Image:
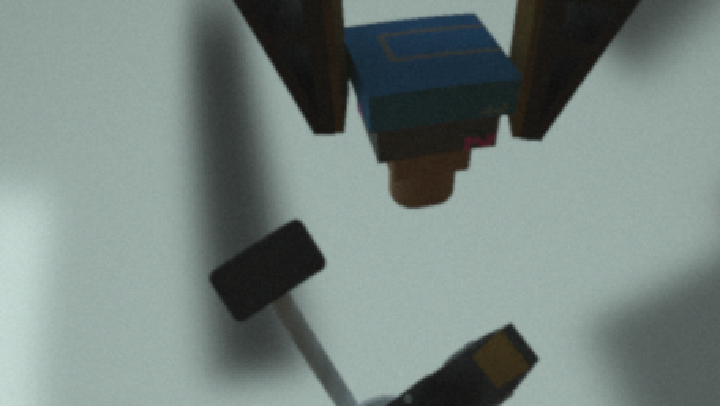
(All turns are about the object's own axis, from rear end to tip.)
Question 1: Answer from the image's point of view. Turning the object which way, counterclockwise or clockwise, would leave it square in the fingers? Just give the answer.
Clockwise

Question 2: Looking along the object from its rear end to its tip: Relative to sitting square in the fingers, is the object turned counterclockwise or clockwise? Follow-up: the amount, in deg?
Counterclockwise, 15°

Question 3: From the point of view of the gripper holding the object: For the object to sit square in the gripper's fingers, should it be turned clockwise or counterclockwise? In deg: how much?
Clockwise, 15°

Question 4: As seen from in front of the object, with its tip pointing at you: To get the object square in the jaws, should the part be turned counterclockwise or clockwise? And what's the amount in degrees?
Counterclockwise, 15°
